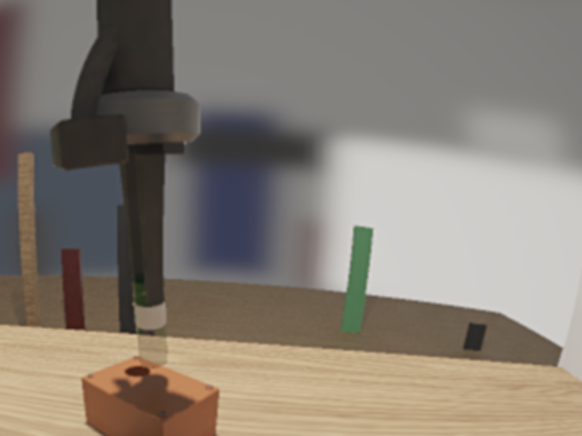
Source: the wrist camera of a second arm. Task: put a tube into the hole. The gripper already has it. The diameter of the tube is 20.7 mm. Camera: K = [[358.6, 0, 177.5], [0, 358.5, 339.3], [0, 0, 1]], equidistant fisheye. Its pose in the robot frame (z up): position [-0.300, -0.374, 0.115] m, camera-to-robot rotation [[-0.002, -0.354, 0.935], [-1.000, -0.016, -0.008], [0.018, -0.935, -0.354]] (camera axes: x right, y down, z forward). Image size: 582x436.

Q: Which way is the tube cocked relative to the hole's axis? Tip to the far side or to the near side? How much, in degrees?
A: far side, 11°

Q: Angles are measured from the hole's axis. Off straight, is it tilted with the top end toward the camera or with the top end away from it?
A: Top toward

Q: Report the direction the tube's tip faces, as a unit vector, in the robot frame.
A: [0.19, -0.04, -0.98]
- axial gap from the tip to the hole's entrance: 14 mm
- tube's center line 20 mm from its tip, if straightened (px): [153, 335]

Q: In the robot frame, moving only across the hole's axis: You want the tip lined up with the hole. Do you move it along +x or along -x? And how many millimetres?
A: Unclear from this view: probably between 7 mm +x and 20 mm +x. A closer look or another angle would help.

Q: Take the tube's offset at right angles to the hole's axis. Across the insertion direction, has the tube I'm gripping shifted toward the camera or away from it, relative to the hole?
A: It has shifted toward the camera.

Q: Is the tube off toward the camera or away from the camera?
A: toward the camera
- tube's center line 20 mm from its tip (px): [152, 337]

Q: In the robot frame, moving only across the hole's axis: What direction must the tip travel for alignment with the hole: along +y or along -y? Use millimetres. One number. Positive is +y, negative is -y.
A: 14
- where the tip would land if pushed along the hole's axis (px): [154, 378]

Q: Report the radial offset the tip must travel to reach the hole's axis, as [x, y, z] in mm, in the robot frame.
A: [11.8, 13.6, 0.0]
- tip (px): [153, 360]

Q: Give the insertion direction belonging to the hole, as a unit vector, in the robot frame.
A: [0.00, 0.00, -1.00]
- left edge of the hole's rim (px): [123, 371]
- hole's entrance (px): [137, 371]
